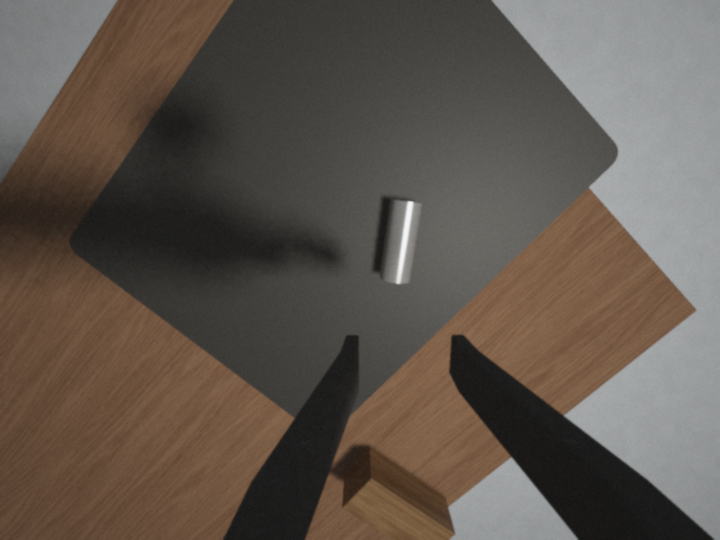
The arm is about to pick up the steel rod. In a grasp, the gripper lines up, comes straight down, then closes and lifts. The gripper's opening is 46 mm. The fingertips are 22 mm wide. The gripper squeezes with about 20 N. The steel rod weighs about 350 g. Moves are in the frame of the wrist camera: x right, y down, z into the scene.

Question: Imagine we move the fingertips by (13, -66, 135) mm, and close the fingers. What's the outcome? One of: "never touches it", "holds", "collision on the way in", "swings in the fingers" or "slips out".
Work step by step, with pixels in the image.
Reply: Open fingertips: (373, 245) and (423, 244)
Their height above the table: 14 mm
Way in: clear.
The fingers overlap it by 14 mm from their tips.
Width at the pads: 30 mm
Once gripped, the pads press on it head-on.
Weight: about 350 g
Center of mass: (400, 241), 4 mm horizontally from the middle of where it's gripped
The pads can hold that.
Answer: holds
